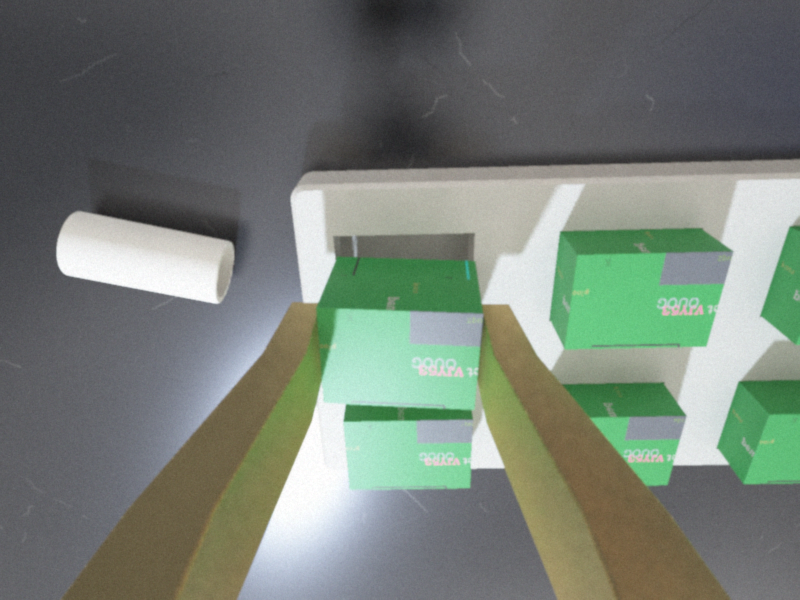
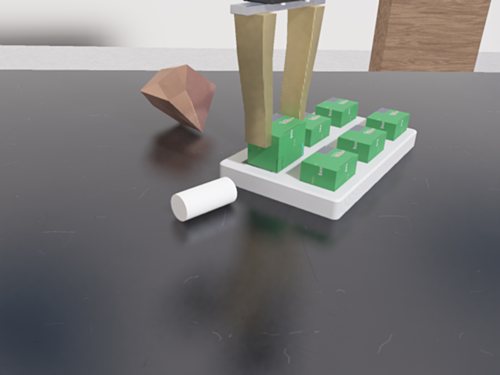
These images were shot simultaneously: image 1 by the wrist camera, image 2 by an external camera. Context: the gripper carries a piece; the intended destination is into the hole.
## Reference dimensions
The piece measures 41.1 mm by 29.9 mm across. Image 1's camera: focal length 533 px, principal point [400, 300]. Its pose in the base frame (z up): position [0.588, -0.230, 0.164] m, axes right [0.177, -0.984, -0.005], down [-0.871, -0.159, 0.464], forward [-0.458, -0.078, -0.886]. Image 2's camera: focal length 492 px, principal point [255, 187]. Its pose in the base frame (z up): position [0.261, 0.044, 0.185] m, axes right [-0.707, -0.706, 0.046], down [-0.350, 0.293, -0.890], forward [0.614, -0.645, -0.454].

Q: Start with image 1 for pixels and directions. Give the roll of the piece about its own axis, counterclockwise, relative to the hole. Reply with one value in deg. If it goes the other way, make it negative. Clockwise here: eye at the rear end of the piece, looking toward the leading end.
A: -2
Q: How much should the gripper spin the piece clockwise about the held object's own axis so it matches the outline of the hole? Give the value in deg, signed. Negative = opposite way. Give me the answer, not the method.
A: -2
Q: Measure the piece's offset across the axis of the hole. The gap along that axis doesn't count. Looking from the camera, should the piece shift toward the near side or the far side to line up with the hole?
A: Near side
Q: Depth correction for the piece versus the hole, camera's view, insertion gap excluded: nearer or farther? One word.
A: nearer
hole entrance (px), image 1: [404, 281]
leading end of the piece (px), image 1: [405, 302]
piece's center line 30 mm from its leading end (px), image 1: [399, 357]
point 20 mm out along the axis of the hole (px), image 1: [405, 312]
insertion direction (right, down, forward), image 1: [0.00, -0.46, 0.89]
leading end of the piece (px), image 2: [275, 159]
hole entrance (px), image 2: [269, 159]
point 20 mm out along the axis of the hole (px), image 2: [270, 137]
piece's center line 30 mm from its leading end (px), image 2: [277, 126]
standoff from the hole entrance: 1.9 mm
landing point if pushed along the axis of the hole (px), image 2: [275, 161]
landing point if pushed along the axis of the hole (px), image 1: [405, 299]
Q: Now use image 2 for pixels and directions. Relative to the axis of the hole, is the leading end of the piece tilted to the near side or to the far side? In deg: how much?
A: far side, 3°
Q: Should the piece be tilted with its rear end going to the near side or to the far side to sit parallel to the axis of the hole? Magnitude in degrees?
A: far side, 3°
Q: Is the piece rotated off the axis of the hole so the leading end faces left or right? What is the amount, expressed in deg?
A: right, 1°
